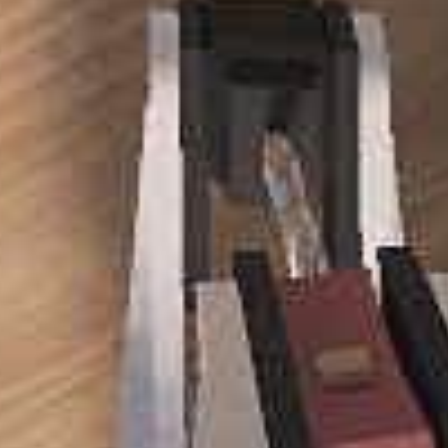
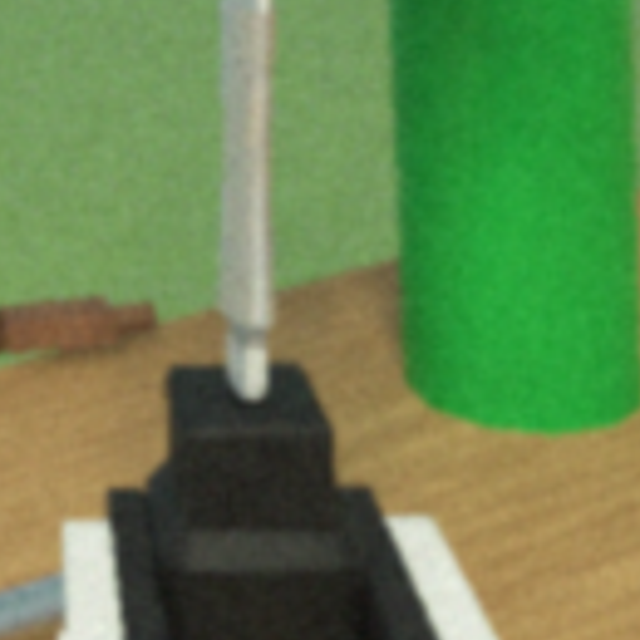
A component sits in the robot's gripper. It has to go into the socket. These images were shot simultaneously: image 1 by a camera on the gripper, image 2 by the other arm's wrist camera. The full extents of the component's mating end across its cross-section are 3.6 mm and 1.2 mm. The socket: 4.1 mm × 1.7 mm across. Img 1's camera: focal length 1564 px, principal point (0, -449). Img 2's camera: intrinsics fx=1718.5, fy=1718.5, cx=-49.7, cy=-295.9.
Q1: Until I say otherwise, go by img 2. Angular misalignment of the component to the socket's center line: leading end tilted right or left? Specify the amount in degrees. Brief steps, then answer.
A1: Leading end at (245, 391)
20 mm back along its center line: (247, 46)
If it were straight, that would be at (232, 47)
The difference has a component of 14.9 px right
At about 17.12 px/mm, that's 14.9 / 17.12 = 0.9 mm
Its tail end leans asin(0.9 / 20) = 3° that way, so its leading end points left
Answer: left, 3°
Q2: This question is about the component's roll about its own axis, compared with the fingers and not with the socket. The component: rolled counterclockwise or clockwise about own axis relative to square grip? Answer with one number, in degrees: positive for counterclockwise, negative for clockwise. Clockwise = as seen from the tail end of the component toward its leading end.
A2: 7
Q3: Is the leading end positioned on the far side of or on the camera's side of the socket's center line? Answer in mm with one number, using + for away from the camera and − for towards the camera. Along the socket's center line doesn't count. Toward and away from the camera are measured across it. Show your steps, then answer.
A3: Img 2: leading end at (245, 391), socket at (245, 393)
Img 1: leading end at (275, 149), socket at (275, 146)
Let g be the gap along the axis, d the offset away from img 2's camera, and s the offset to the right in img 2
s ≈ 0.0 mm
In img 2 it looks 0.1 mm out along the axis: 0.94 g + 0.33 d = 0.1
In img 1 it looks 0.2 mm out along the axis: 0.39 g - 0.89 d + 0.24 s = 0.2
Solving: g = 0.2 mm, d = -0.2 mm
Answer: -0.2
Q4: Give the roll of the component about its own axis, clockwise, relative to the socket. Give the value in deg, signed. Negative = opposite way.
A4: -10
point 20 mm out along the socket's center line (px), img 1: (294, 257)
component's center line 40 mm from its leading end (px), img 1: (350, 409)
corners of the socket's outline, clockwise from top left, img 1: (265, 123), (285, 123), (285, 170), (266, 169)
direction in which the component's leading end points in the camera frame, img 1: [0.06, -0.02, 1.00]
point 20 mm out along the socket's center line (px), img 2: (232, 50)
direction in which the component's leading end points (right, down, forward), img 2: [-0.01, 1.00, -0.06]
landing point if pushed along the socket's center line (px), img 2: (245, 394)
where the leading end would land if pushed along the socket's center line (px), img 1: (275, 148)
